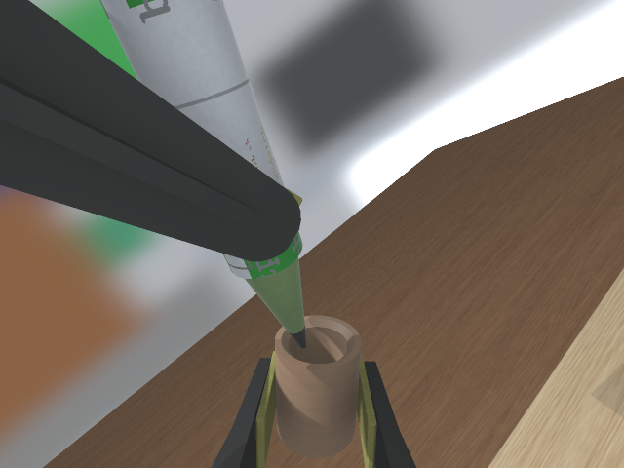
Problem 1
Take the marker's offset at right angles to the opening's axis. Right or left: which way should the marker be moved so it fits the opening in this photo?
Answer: right
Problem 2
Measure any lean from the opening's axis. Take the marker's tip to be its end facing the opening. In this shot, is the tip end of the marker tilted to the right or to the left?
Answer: It's tilted to the right.
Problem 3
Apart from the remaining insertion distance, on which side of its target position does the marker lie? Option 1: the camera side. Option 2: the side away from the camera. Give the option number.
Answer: 1
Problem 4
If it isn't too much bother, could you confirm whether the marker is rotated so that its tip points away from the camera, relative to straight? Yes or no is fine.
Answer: Yes
